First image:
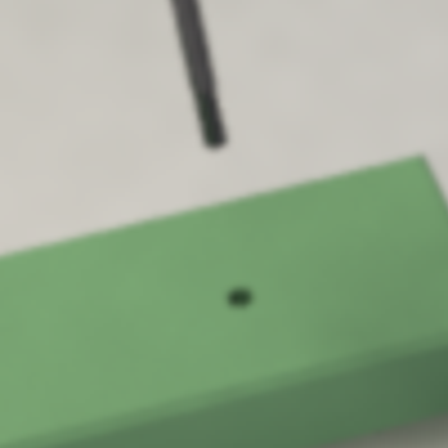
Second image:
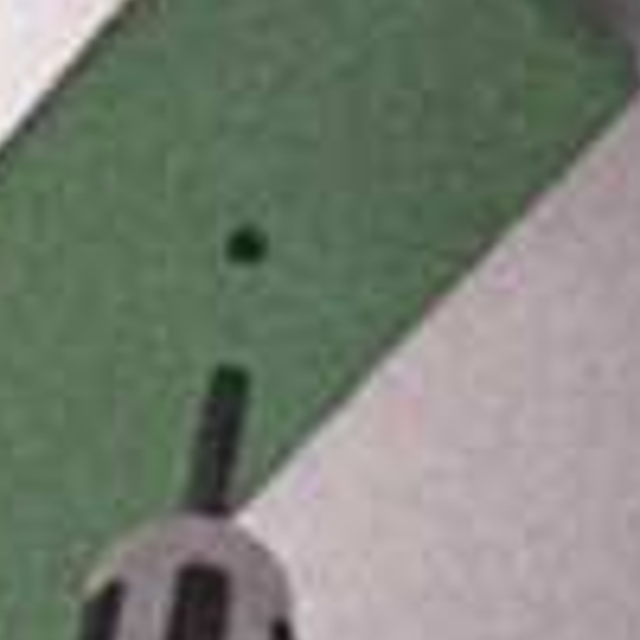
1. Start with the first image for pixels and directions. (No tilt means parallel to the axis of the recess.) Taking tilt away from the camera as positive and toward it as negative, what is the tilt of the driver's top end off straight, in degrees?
-2°

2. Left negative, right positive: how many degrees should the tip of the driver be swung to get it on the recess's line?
-5°

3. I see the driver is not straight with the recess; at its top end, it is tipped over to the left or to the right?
It is tipped to the left.

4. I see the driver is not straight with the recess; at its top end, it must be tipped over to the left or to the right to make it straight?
It must be tipped to the right.

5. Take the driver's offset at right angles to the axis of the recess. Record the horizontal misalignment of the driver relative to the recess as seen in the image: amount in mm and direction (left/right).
1.2 mm left

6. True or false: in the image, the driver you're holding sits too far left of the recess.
True
